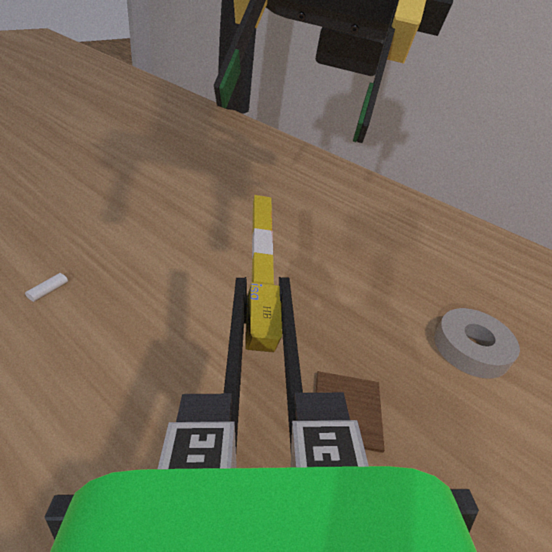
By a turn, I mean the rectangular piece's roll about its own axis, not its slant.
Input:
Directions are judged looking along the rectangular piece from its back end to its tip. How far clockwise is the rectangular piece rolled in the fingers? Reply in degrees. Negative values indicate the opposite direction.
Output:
+12

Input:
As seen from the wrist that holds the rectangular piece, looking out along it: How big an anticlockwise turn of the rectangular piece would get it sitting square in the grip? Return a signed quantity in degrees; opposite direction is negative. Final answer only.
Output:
+12

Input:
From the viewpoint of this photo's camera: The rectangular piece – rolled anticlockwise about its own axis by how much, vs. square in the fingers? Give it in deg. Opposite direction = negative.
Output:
-12
